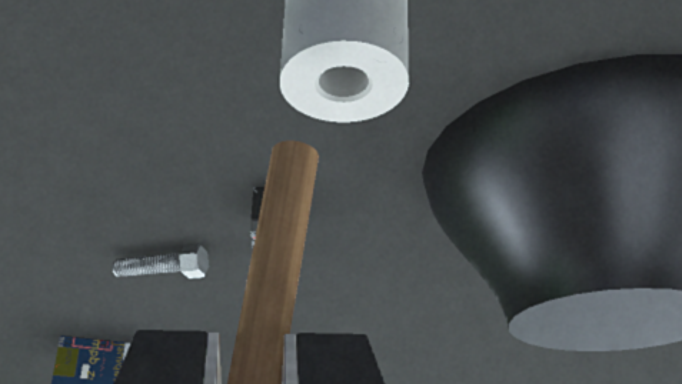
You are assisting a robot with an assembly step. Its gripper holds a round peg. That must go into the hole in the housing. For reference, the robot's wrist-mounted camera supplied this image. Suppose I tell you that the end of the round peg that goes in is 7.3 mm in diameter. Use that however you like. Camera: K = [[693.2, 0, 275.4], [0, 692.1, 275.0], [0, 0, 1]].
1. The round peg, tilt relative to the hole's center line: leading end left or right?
right
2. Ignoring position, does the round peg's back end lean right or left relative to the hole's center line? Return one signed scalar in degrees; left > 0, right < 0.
6
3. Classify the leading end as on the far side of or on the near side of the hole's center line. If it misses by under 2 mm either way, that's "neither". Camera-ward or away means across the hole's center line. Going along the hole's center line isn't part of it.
neither
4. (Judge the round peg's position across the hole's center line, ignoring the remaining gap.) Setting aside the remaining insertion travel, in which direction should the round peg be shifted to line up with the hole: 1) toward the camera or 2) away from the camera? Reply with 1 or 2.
2
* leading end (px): [295, 154]
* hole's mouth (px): [343, 84]
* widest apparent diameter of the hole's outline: 50 px
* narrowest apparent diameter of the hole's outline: 31 px
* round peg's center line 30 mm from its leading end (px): [262, 337]
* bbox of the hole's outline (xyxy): [318, 68, 368, 100]
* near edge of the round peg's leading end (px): [295, 140]
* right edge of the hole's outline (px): [368, 85]
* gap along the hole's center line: 14 mm
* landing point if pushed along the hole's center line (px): [299, 77]
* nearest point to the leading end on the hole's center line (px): [341, 161]
